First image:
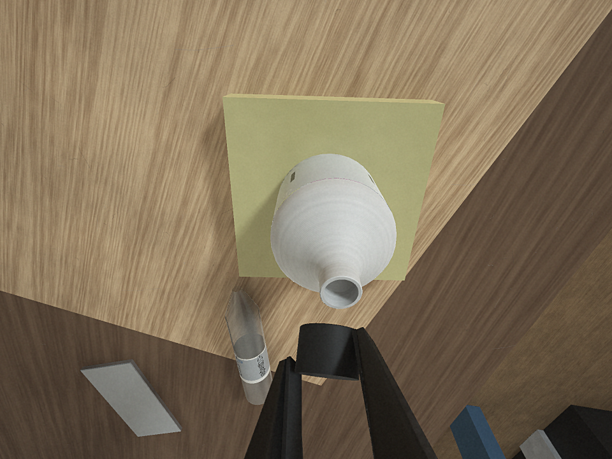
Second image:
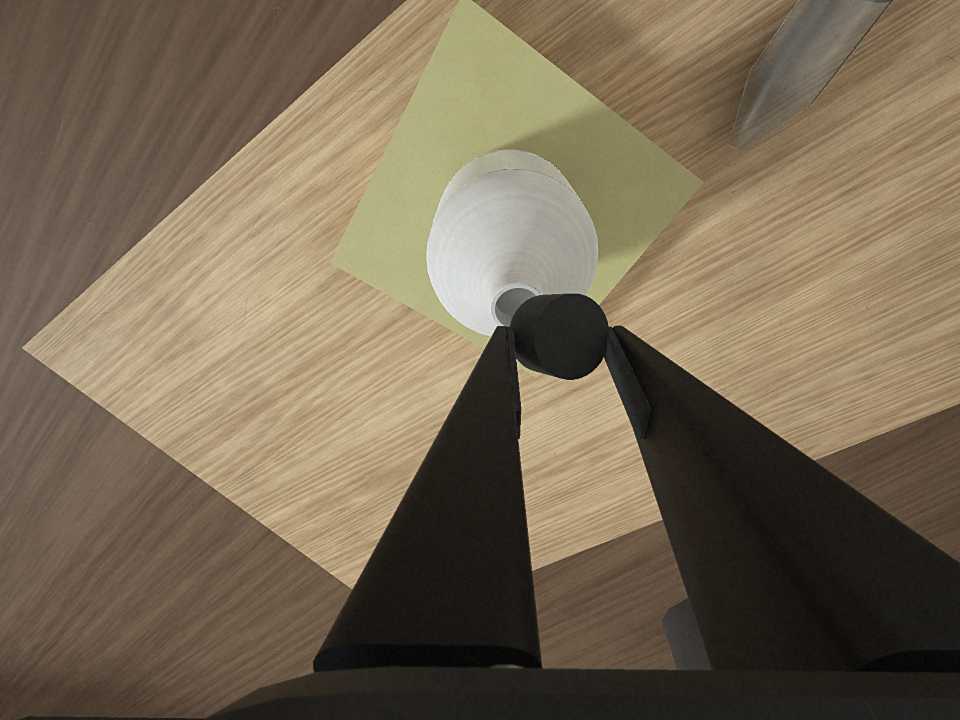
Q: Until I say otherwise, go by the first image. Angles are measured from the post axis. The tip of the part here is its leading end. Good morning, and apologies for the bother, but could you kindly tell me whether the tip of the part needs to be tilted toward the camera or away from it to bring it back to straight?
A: Away

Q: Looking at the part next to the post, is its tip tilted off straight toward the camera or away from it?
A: Its tip is tilted off toward the camera.

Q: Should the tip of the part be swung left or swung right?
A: It should be swung left.

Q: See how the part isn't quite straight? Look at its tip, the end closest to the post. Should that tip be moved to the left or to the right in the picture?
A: Left

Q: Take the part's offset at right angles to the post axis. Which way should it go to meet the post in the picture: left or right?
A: Right

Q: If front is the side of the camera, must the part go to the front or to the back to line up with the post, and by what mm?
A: To the front, 3 mm.
